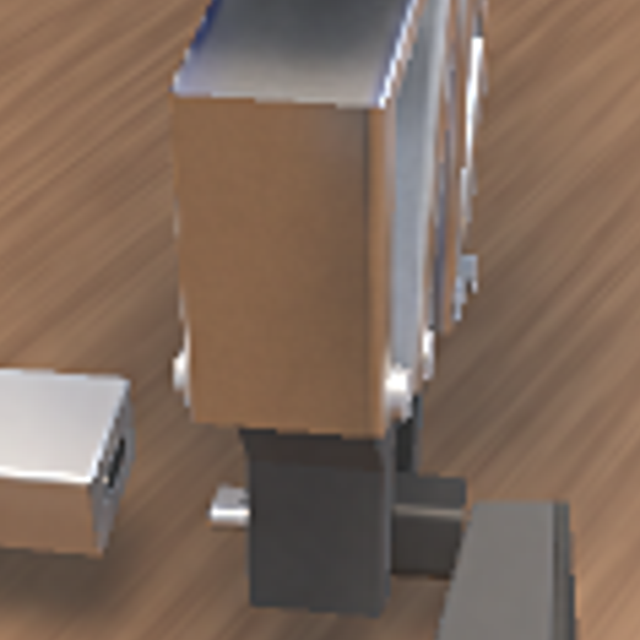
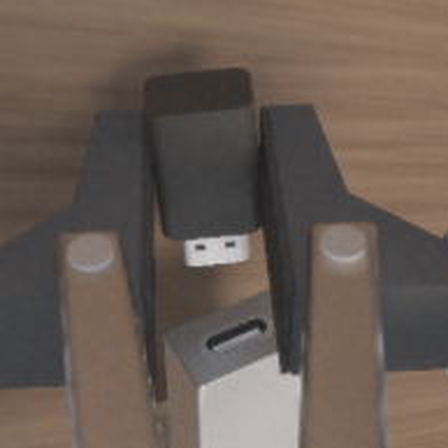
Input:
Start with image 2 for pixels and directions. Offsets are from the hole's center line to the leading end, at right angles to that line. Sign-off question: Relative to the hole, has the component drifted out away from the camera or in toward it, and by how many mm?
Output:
Out away from the camera, 3.9 mm
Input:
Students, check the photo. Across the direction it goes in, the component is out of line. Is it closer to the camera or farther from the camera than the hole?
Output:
Farther
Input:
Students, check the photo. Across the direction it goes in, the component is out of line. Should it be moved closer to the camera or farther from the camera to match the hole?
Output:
Closer
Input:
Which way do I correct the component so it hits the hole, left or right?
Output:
right
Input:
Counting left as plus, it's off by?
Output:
2.4 mm
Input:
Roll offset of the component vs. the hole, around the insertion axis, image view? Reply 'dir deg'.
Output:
cw 25
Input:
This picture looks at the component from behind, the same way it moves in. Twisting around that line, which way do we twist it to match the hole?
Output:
Counterclockwise.
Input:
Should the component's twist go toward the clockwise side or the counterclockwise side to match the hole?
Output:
counterclockwise
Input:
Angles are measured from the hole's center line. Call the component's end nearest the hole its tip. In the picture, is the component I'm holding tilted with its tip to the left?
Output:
No
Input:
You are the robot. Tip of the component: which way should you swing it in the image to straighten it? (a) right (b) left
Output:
b
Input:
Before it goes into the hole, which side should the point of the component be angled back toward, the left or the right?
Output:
It should be angled back toward the left.
